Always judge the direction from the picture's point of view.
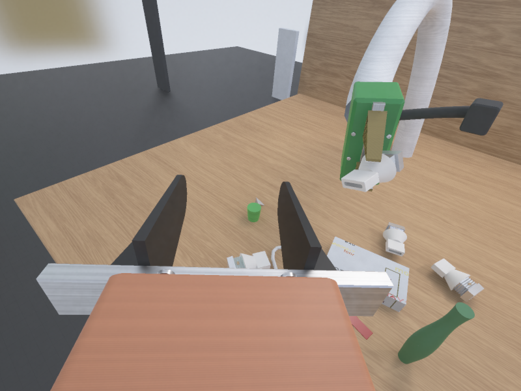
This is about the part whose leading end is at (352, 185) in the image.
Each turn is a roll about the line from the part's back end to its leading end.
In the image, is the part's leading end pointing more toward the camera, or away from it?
toward

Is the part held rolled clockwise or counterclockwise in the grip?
counterclockwise
